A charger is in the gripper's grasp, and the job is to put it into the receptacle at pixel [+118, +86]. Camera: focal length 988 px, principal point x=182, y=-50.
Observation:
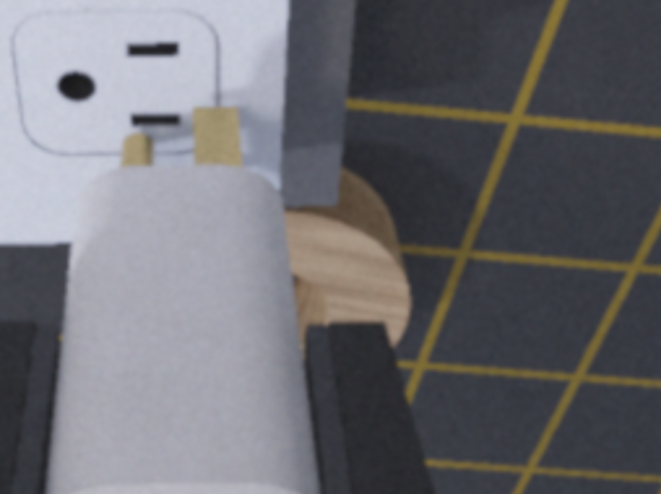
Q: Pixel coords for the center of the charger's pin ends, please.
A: x=178, y=142
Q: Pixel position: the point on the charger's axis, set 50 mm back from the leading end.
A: x=182, y=486
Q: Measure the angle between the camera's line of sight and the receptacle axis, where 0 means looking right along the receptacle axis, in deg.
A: 39.4°
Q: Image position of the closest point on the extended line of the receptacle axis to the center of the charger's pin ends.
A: x=117, y=94
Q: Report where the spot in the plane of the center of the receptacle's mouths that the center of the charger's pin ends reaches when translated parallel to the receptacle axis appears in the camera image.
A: x=178, y=133
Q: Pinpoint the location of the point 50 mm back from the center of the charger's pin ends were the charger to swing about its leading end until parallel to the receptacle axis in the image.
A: x=177, y=481
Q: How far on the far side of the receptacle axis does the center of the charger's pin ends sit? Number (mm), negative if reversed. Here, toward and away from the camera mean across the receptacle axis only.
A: 8
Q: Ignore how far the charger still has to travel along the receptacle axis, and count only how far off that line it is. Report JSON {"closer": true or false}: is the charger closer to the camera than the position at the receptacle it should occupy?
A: {"closer": false}
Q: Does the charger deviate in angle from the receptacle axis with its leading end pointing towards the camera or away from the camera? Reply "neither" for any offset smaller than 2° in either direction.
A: neither
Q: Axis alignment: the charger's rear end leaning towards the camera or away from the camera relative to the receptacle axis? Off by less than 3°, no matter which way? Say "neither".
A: neither
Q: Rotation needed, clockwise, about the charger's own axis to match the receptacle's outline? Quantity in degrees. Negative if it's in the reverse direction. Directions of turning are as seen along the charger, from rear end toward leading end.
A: -1.0
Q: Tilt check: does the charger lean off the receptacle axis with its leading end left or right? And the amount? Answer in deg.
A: Left, 0.7°
